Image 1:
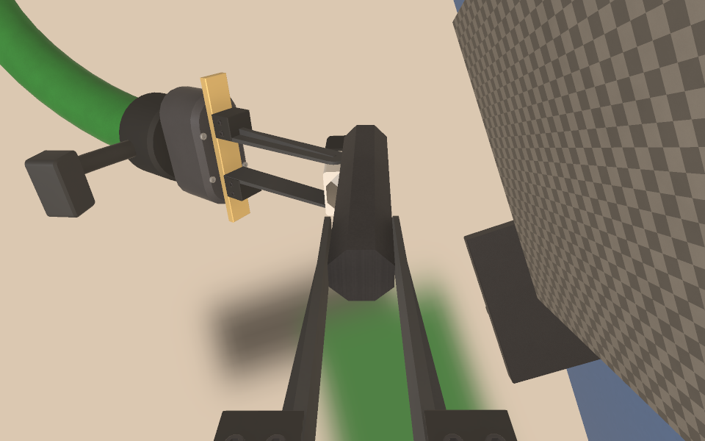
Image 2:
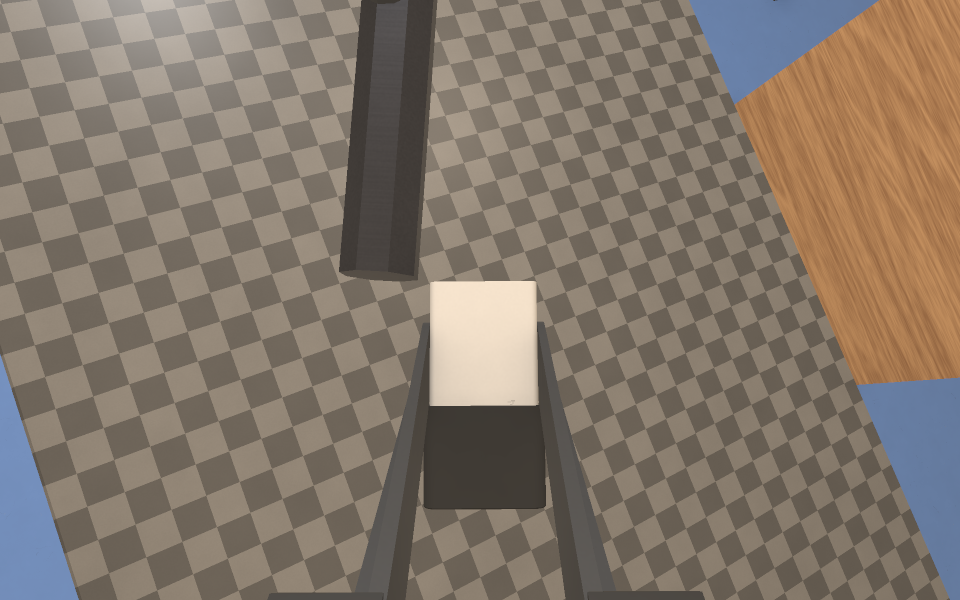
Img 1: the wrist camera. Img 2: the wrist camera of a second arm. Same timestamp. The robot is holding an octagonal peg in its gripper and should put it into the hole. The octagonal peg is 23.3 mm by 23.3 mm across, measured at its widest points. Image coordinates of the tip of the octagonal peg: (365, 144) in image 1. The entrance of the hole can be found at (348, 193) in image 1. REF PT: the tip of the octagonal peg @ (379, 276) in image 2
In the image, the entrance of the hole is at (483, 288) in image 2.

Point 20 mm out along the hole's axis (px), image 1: (348, 209)
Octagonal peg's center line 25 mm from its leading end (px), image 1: (364, 165)
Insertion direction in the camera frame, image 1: [0.01, -0.50, 0.87]
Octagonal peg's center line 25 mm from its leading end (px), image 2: (385, 198)
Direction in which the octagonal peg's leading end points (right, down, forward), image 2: [-0.06, 0.99, -0.10]
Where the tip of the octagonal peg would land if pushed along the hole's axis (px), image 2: (378, 294)
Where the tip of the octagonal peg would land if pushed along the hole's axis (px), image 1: (365, 141)

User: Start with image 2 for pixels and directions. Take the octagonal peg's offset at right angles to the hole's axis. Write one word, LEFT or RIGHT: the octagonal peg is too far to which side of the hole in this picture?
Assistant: LEFT

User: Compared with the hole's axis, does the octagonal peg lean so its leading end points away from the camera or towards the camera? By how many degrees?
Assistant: 2° away

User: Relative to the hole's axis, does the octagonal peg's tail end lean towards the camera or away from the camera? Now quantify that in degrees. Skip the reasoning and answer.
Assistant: 2° towards

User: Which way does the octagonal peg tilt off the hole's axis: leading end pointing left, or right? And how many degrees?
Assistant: 4° left

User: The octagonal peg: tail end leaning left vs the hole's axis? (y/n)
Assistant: No

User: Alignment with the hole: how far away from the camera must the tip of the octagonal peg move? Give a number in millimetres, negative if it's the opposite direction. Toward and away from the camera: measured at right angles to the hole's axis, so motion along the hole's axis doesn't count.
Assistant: -14

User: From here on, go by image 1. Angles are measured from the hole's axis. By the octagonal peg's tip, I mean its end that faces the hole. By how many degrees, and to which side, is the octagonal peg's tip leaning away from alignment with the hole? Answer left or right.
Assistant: 2 degrees, right
